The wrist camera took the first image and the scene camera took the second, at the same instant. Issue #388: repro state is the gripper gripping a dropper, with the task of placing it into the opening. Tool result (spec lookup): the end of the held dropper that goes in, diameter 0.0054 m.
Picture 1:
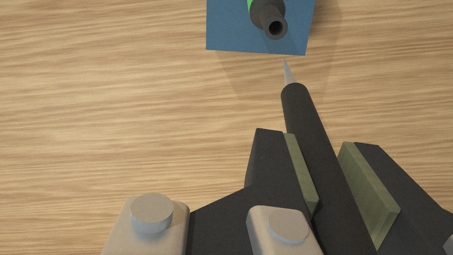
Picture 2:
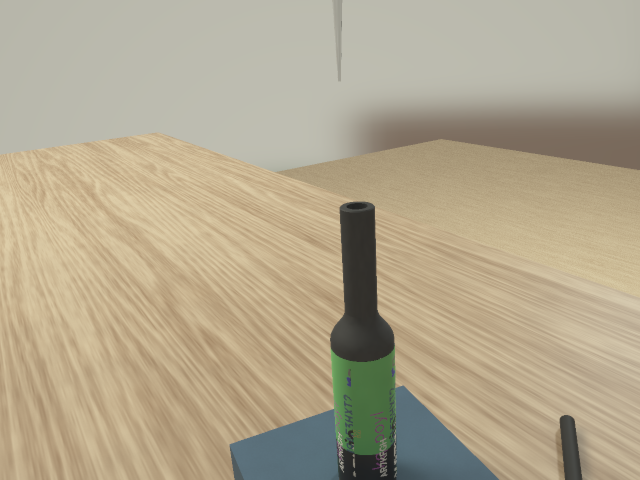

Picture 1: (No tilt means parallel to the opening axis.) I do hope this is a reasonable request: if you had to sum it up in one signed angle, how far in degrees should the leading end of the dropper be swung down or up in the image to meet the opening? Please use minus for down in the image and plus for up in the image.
+3°
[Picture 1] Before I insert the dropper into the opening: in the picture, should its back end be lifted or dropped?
Dropped
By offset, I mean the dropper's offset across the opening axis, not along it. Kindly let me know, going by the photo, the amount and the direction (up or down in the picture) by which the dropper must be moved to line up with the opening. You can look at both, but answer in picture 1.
Up, 4.9 mm
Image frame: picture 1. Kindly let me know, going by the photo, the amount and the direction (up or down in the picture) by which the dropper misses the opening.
Down, 4.9 mm
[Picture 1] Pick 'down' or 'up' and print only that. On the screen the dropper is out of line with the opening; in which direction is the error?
down
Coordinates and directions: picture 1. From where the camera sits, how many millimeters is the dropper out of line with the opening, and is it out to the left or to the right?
1.1 mm, to the left
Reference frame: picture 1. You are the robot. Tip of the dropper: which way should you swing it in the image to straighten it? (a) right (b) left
b
